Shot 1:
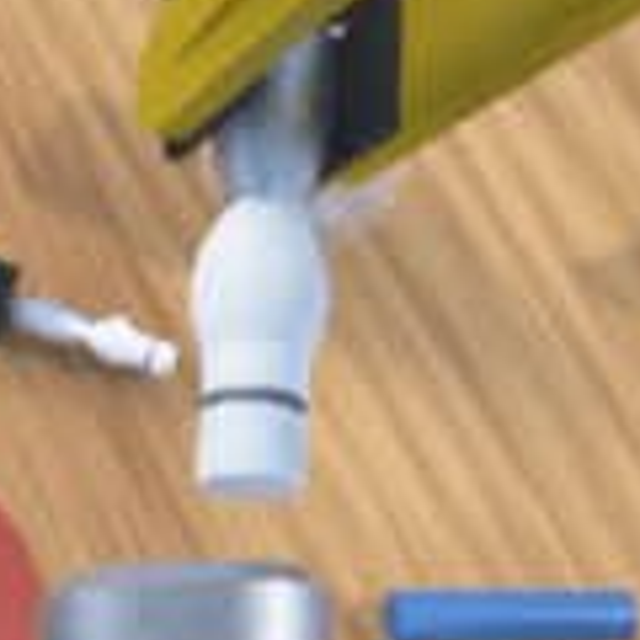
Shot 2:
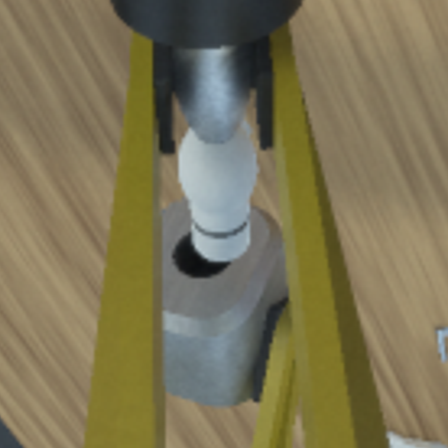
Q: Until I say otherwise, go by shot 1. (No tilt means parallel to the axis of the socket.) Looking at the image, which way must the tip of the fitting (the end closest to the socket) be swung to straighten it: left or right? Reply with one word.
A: right

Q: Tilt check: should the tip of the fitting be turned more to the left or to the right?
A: right

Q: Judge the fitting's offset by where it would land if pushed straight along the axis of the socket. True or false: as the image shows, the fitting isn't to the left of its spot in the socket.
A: True

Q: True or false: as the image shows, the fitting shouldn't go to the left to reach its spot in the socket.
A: False

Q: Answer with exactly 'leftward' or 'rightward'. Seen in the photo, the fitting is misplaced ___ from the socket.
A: rightward

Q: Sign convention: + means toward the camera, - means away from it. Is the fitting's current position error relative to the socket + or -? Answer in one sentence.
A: The error is +.

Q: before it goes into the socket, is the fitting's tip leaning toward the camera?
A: yes

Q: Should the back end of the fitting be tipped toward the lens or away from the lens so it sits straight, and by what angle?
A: Toward the lens, 3°

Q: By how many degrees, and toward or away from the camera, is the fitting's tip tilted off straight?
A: 3 degrees, toward the camera.
